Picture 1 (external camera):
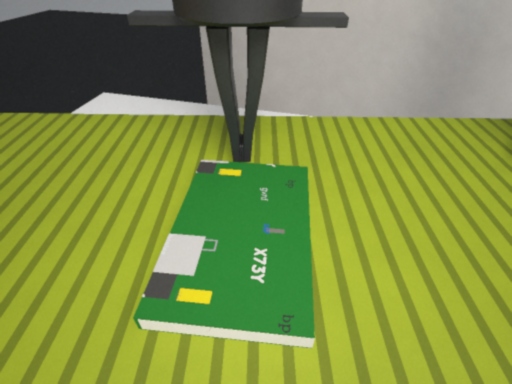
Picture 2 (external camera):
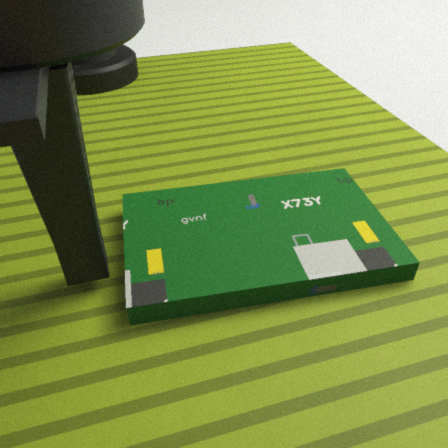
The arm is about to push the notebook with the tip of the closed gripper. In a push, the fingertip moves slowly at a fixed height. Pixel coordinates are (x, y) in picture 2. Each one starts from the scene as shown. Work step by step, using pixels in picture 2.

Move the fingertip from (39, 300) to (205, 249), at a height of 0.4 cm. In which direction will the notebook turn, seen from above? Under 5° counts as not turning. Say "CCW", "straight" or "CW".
Center of mass: (255, 233)
Looking along the push, its line passes 0.1 cm left of the center of mass.
That leaves almost no lever to turn it.
Answer: straight

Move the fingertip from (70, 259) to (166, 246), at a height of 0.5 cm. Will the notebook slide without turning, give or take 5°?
Center of mass: (255, 233)
The line of the push goes through the center of mass.
That leaves almost no lever to turn it.
Answer: Yes.
